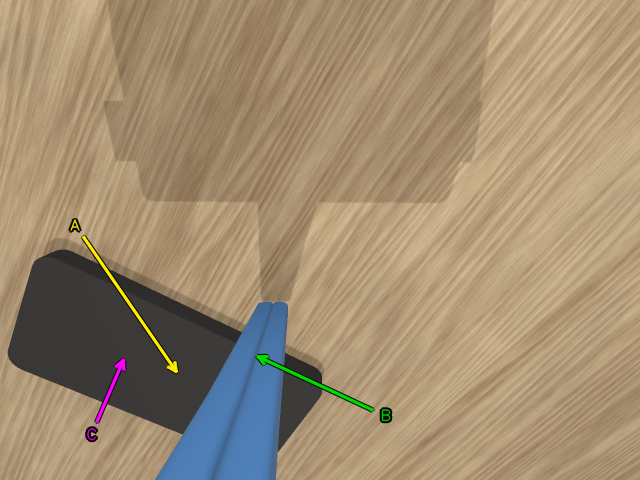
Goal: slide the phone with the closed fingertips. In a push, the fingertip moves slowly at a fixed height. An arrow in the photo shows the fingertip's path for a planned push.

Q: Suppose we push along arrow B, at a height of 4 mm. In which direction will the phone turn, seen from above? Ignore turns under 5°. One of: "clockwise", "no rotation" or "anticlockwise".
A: anticlockwise
